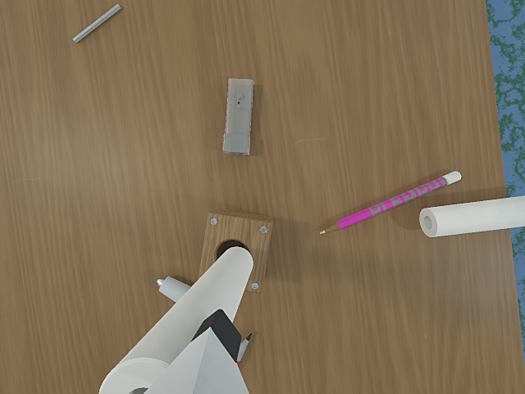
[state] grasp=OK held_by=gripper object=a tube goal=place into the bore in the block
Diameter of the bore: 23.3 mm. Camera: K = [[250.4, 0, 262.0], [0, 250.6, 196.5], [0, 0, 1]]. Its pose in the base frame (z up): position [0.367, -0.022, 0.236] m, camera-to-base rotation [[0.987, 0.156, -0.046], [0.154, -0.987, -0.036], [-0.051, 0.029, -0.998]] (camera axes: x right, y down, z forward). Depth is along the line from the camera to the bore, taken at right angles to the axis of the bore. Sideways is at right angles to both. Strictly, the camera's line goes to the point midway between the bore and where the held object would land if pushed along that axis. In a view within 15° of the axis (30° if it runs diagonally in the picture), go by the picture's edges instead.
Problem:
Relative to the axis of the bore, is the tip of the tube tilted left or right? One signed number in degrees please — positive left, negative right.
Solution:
-1.4
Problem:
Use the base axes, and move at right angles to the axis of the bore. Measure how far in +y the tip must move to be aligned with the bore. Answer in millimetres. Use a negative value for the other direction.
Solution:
+3
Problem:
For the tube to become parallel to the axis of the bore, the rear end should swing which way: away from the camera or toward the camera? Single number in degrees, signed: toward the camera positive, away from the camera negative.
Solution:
-0.6
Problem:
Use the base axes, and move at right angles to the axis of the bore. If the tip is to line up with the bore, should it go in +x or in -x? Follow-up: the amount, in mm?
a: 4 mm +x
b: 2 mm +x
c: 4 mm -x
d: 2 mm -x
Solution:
c
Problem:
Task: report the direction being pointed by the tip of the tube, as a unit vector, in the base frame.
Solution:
[0.02, -0.02, -1.00]
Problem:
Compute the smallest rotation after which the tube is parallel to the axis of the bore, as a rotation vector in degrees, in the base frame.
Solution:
[1, 1, 0]
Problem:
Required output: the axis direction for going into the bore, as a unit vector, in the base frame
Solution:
[0.00, 0.00, -1.00]
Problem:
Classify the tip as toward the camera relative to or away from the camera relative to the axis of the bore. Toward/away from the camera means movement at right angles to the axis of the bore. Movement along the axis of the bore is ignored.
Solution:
away
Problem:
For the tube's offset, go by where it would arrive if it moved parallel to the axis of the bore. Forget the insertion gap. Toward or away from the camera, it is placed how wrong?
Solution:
Too far away from the camera
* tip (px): (236, 263)
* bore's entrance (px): (232, 256)
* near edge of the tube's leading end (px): (245, 249)
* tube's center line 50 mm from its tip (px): (220, 289)
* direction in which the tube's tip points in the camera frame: [0.07, -0.01, 1.00]
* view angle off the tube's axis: 17.9°
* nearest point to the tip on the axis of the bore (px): (231, 257)
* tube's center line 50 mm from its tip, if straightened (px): (221, 292)
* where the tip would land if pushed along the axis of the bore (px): (237, 262)
